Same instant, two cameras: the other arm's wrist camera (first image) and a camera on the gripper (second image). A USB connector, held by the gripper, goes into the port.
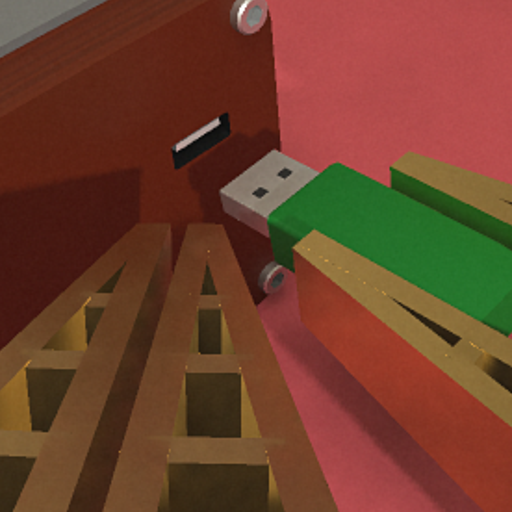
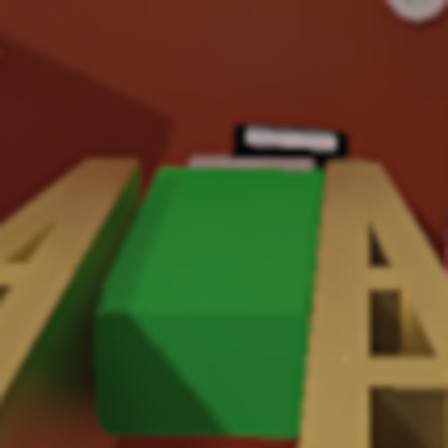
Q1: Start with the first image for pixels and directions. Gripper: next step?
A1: Tilt the USB connector's tail end 2 deg toward the bottom of the picture and 3 deg further from the camera, pivoting on its leading end. Roll it 4 deg clockwise, as seen from its tail end. Shift the USB connector 1.5 mm toward the top of the picture and 3.2 mm further from the camera. Then push it straight in.
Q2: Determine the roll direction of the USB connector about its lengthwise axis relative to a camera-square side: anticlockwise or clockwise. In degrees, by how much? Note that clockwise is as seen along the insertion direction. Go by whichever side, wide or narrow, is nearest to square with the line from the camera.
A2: 35 deg clockwise
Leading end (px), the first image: [248, 179]
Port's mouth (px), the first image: [201, 140]
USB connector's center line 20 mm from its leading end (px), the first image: [345, 232]
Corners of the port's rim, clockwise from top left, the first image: [171, 146], [228, 110], [231, 134], [175, 171]
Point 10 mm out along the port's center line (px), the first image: [243, 165]
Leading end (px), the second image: [252, 179]
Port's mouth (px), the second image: [290, 150]
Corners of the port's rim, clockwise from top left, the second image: [232, 123], [350, 131], [346, 176], [230, 168]
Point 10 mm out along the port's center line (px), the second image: [285, 181]
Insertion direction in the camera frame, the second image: [0.01, -0.32, 0.95]
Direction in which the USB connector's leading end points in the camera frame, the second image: [0.00, -0.26, 0.97]
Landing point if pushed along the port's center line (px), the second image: [262, 134]
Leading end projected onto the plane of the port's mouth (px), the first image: [186, 142]
